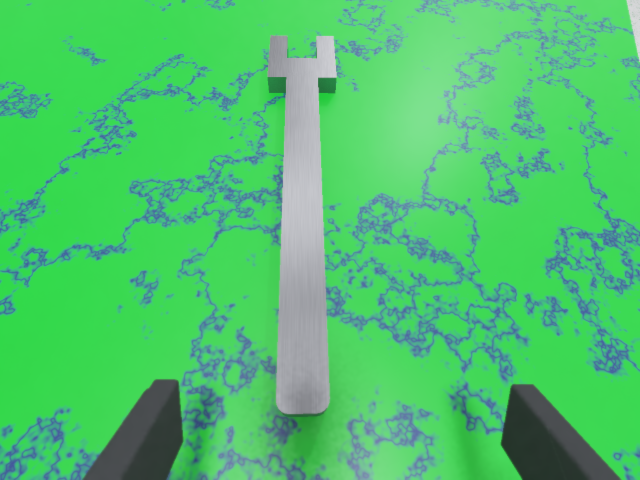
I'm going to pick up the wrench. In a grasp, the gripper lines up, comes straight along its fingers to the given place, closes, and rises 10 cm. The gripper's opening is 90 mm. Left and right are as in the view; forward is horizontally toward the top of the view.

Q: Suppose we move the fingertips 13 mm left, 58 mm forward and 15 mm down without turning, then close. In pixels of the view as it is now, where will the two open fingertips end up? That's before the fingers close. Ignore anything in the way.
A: [189, 251] and [417, 256]

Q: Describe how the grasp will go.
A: The fingers miss it, and close on air.

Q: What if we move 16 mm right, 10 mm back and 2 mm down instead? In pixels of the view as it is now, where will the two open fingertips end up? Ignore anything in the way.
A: [236, 451] and [568, 454]

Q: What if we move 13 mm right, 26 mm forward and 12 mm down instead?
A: [245, 330] and [506, 334]
